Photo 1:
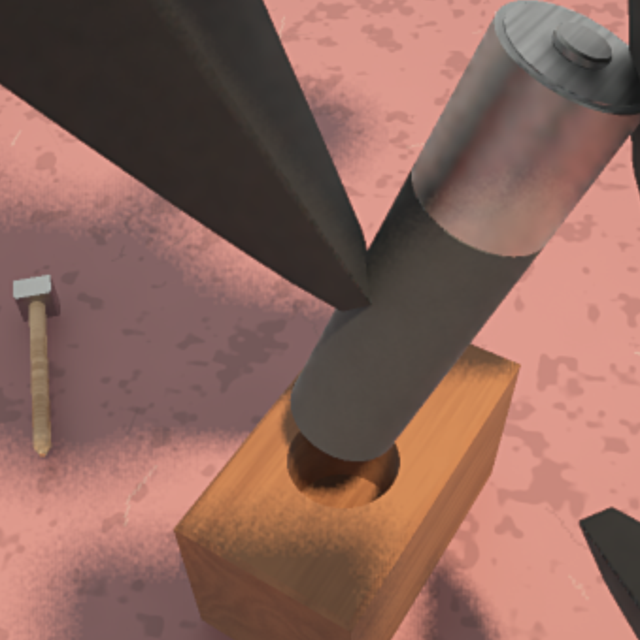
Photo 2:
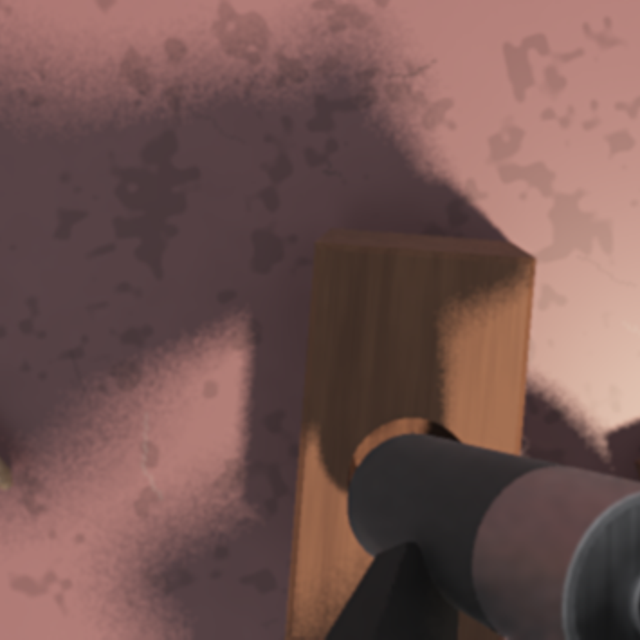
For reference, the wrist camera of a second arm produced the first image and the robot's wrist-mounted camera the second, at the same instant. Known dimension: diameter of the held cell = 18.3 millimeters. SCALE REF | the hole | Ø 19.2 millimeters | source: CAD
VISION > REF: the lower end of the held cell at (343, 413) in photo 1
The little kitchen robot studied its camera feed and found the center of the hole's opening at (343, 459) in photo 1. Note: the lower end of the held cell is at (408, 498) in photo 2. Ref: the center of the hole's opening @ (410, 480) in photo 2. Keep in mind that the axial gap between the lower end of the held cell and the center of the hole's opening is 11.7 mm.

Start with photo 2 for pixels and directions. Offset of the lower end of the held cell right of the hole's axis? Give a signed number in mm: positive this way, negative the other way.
0

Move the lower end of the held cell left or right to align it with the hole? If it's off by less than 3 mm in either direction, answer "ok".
ok

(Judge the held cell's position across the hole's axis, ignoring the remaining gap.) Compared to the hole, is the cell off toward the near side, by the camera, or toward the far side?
Toward the near side, 1 mm.

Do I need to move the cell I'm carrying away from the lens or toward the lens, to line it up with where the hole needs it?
I need to move it away from the lens.

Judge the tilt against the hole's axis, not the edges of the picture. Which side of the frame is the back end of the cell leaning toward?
Right

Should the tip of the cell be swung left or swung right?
It should be swung right.

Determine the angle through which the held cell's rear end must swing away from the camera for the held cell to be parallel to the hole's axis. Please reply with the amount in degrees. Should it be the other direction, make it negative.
9

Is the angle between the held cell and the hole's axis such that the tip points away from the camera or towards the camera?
Away
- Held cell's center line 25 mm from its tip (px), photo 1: (409, 311)
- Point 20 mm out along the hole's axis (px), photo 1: (344, 386)
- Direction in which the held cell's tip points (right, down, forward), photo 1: [-0.29, 0.54, 0.79]
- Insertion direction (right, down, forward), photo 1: [0.06, 0.58, 0.81]
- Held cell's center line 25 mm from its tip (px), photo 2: (477, 526)
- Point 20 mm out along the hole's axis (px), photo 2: (412, 525)
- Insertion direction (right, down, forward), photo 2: [-0.14, -0.05, 0.99]
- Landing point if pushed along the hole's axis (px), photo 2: (408, 474)
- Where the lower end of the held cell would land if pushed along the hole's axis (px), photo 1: (343, 454)

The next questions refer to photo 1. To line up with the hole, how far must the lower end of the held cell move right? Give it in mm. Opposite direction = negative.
0

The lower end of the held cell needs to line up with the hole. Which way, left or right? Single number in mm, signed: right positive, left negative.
0
